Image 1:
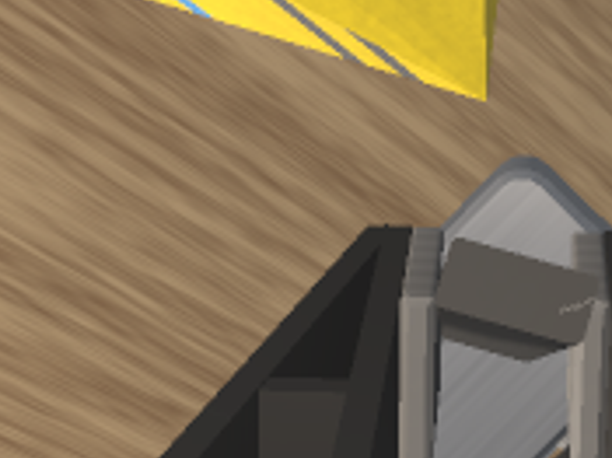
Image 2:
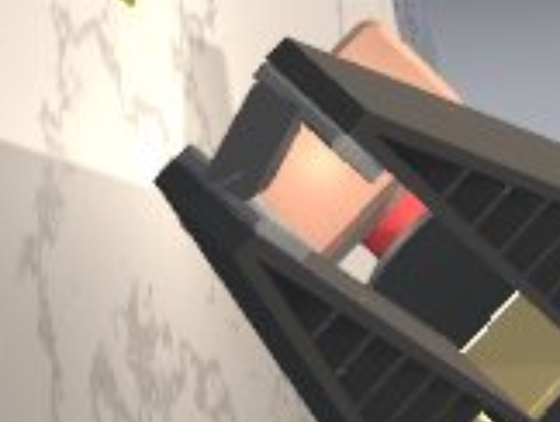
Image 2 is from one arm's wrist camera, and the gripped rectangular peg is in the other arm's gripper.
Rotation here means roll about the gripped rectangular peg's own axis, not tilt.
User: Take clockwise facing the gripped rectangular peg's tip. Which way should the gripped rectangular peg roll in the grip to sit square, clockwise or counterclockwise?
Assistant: Clockwise
